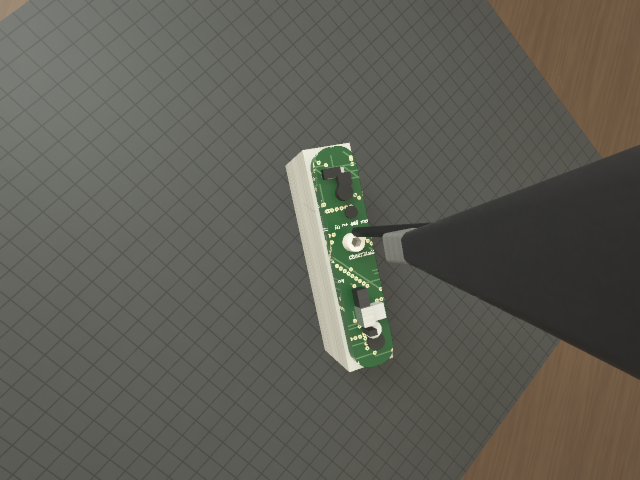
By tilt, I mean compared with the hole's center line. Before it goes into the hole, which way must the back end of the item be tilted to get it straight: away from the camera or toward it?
The back end must be tilted 6° away from the camera.
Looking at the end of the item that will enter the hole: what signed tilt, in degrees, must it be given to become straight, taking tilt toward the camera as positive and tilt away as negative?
6°
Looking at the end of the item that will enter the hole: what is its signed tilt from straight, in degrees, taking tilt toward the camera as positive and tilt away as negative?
-6°
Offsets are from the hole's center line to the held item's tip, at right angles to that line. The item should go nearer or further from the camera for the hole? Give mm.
Further, 1 mm.
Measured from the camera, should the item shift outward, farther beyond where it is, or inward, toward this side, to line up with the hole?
Outward
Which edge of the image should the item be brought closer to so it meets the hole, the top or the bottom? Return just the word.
bottom
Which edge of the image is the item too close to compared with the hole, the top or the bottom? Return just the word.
top
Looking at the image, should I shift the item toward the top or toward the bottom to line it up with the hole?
Shift it toward the bottom of the image.
